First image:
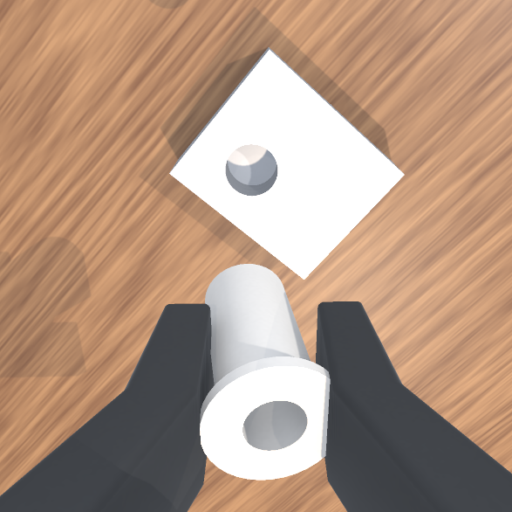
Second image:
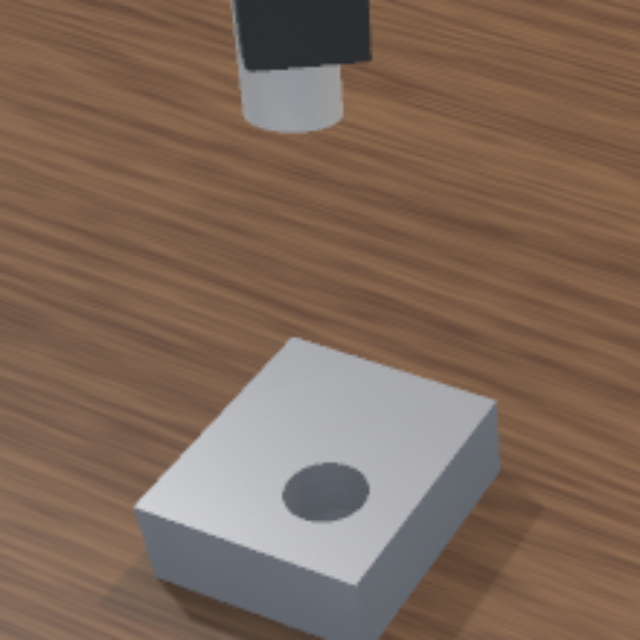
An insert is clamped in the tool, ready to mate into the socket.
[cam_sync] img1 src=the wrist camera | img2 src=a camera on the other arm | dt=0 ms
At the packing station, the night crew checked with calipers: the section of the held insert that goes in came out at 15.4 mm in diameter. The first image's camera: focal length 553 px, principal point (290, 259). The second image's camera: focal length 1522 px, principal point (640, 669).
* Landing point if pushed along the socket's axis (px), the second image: (352, 486)
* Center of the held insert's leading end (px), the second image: (293, 113)
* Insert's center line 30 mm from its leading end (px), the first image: (270, 407)
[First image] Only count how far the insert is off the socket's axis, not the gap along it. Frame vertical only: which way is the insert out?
Toward the bottom
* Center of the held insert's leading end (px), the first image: (245, 299)
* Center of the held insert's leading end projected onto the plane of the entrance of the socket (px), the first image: (252, 186)
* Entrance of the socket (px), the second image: (326, 492)
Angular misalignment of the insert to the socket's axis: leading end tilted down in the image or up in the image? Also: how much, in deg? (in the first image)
Up, 5 degrees
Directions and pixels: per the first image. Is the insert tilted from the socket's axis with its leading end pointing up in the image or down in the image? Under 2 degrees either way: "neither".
Up
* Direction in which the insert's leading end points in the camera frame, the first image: [-0.19, -0.46, 0.87]
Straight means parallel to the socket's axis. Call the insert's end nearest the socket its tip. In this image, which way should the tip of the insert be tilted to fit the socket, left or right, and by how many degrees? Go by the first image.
Right, 8 degrees
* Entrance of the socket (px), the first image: (251, 170)
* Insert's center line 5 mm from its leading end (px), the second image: (290, 81)
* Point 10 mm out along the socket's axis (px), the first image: (251, 178)
